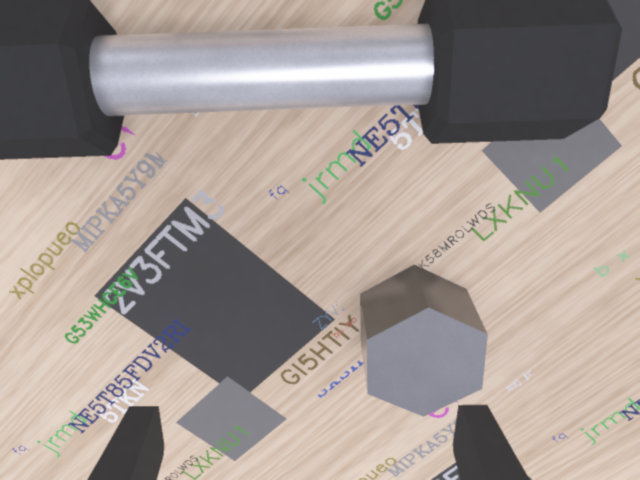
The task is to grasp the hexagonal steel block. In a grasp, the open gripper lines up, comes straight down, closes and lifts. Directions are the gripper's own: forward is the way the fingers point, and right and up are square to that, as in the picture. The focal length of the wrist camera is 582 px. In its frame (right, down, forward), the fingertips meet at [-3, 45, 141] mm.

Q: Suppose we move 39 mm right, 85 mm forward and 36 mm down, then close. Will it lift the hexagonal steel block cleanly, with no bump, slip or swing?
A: Yes

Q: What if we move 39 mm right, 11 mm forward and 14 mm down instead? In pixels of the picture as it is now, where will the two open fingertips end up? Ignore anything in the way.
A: [320, 435] and [581, 434]

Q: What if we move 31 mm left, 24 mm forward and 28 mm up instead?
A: [46, 275] and [325, 275]
